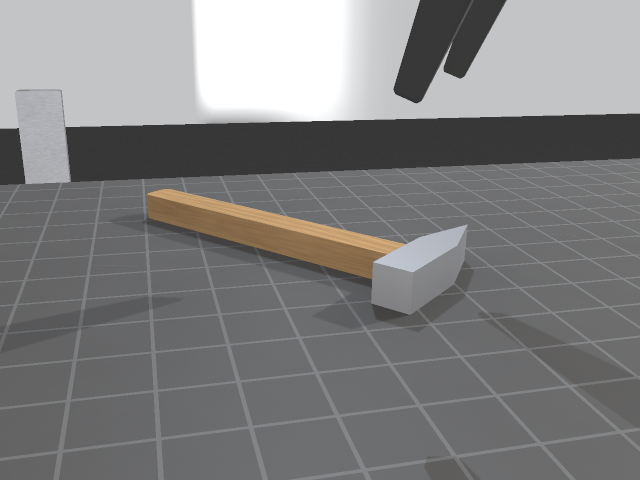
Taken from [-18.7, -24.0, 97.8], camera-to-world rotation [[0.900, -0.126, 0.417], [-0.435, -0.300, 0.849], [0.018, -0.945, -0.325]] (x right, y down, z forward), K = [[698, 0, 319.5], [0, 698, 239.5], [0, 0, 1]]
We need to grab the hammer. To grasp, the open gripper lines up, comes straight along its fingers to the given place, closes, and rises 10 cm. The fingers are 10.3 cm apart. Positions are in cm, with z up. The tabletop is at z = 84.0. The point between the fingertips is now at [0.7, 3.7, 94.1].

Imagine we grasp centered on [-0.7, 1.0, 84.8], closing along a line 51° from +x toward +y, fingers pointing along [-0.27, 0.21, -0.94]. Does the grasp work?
No.
